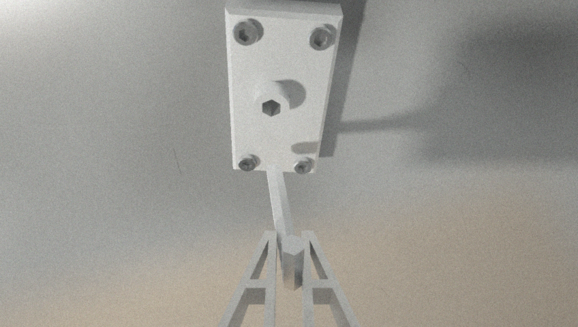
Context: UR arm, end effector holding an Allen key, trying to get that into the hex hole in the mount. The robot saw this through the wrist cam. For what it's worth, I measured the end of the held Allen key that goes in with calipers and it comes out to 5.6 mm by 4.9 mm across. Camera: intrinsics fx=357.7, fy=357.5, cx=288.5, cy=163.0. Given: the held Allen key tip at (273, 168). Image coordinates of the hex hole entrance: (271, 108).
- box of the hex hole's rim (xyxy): [262, 99, 280, 116]
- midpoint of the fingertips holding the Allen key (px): (288, 235)
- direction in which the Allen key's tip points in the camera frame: [-0.15, -0.68, 0.72]
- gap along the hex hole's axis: 0.0030 m
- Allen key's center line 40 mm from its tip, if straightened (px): (268, 280)
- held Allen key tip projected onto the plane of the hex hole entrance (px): (274, 162)
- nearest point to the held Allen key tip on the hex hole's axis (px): (270, 114)

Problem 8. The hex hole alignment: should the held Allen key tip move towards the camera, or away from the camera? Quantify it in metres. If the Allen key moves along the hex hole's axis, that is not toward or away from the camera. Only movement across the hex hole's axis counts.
towards, 0.0220 m

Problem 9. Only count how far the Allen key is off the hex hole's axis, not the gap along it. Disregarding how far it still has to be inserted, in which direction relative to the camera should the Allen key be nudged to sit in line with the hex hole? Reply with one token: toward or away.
toward

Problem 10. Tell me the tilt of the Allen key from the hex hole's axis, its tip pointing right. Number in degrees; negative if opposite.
-8.6

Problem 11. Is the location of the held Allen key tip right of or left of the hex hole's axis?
right

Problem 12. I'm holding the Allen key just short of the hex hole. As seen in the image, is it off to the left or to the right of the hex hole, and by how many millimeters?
To the right, 1.7 mm
